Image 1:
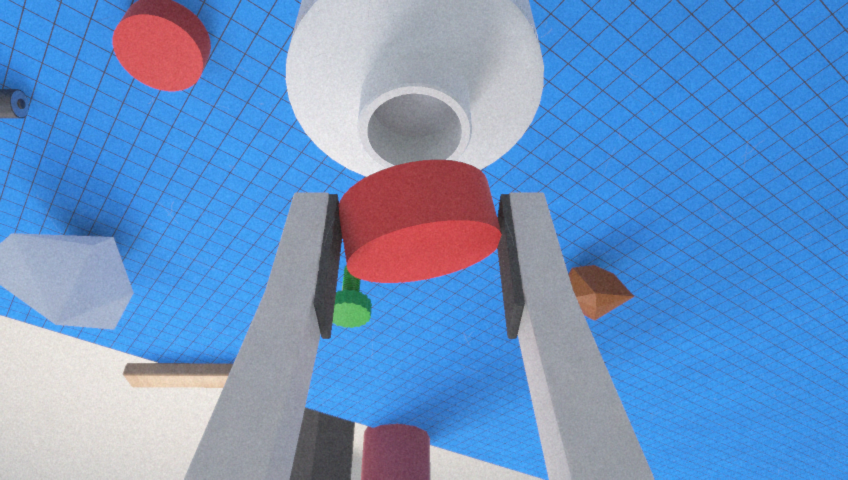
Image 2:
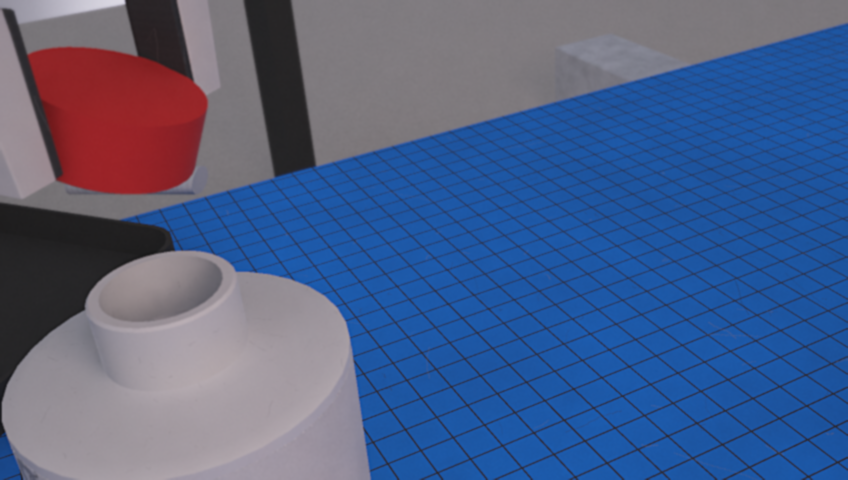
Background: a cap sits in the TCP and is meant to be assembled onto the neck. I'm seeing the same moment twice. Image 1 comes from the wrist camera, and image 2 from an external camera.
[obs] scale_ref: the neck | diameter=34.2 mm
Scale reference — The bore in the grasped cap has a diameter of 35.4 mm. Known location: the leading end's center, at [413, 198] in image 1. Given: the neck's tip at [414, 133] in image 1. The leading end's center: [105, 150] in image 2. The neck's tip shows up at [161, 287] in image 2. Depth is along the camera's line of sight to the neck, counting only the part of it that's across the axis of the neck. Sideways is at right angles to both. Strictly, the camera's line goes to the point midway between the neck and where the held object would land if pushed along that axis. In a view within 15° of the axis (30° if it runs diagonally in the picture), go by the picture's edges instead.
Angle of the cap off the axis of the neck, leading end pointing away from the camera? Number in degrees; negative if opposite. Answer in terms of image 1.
-19
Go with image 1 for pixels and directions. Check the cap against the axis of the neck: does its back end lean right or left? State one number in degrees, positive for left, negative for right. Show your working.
Leading end at [413, 198]
10 mm back along its center line: [420, 234]
If it were straight, that would be at [413, 228]
The difference has a component of 7.9 px right
At about 4.12 px/mm, that's 7.9 / 4.12 = 1.9 mm
Its back end leans asin(1.9 / 10) = 11° that way, so its leading end points left
Answer: -11
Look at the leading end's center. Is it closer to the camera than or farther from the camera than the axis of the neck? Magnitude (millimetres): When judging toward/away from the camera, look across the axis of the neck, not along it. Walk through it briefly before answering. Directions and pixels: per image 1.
Image 1: leading end at [413, 198], neck at [414, 133]
Image 2: leading end at [105, 150], neck at [161, 287]
Let g be the gap along the axis, d the offset away from image 1's camera, and s the offset to the right in image 1
s ≈ -0.2 mm
In image 1 it looks 16.1 mm out along the axis: 0.62 g + 0.78 d = 16.1
In image 2 it looks 31.3 mm out along the axis: 0.87 g - 0.37 d + 0.33 s = 31.3
Solving: g = 33.5 mm, d = -6.0 mm
Answer: Closer, 6.0 mm
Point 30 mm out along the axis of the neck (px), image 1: [414, 205]
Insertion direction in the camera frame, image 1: [0.00, -0.75, 0.66]
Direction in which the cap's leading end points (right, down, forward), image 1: [-0.19, -0.91, 0.37]
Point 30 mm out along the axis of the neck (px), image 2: [130, 168]
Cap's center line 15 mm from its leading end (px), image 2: [115, 86]
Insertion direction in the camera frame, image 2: [0.08, 0.86, 0.50]
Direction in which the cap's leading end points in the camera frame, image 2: [-0.30, 0.84, 0.46]
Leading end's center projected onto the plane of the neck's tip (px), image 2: [141, 282]
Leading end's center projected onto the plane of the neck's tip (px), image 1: [414, 117]
